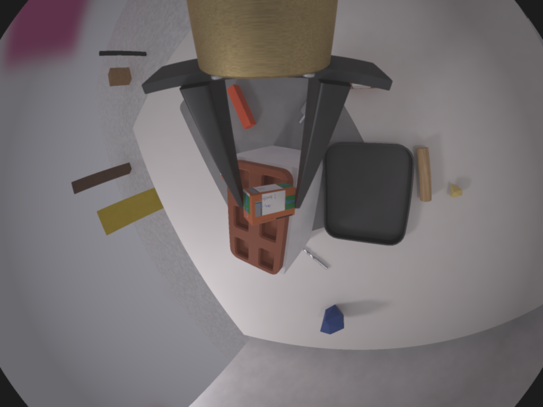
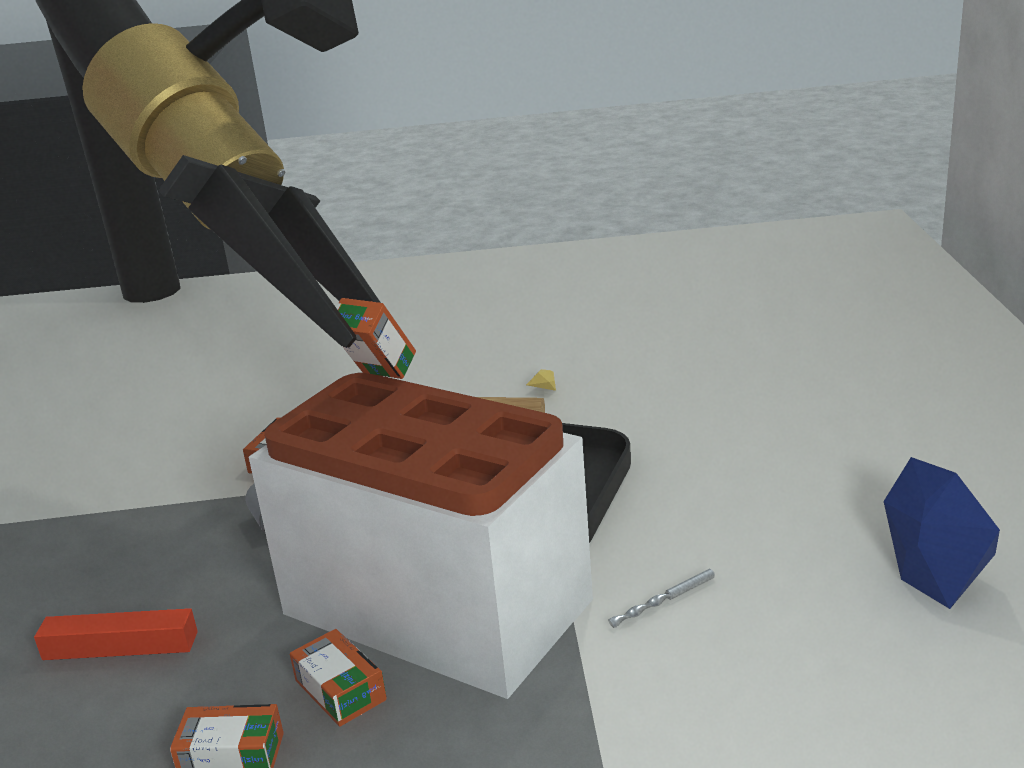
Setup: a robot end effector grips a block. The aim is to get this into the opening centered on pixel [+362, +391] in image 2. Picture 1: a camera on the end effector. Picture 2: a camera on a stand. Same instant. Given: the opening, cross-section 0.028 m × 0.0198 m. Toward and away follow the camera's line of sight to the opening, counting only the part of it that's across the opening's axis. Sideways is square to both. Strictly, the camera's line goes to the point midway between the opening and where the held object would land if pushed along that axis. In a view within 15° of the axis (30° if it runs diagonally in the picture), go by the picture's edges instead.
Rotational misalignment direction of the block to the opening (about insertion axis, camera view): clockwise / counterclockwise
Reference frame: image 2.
counterclockwise
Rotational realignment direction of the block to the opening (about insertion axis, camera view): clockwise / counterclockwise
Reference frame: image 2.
clockwise
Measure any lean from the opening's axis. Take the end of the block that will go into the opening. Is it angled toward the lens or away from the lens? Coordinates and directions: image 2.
Away from the lens
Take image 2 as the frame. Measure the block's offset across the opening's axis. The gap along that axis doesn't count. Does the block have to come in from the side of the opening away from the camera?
Yes
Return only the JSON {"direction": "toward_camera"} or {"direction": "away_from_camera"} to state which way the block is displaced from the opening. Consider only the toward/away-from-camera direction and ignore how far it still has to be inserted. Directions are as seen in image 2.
{"direction": "away_from_camera"}
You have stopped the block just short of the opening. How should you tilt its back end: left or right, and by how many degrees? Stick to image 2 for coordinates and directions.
Right, 19°
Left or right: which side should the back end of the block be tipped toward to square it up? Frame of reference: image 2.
Right
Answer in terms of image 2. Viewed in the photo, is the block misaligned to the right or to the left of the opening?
Right
